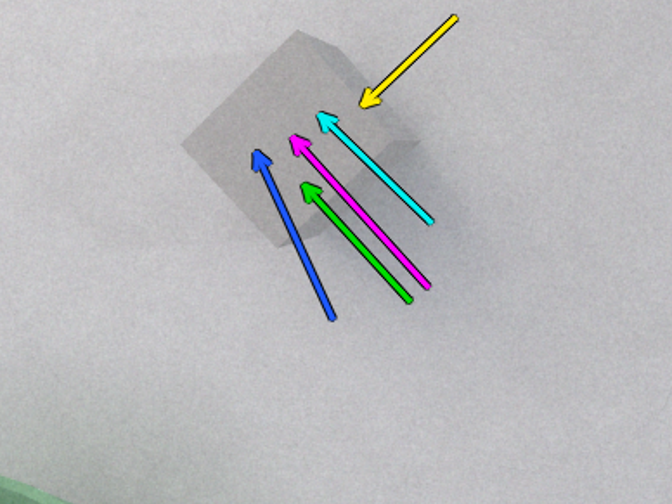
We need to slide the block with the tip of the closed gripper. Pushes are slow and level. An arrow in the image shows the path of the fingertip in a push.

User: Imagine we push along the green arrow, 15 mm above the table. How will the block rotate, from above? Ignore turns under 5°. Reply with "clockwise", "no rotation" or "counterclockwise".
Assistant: clockwise
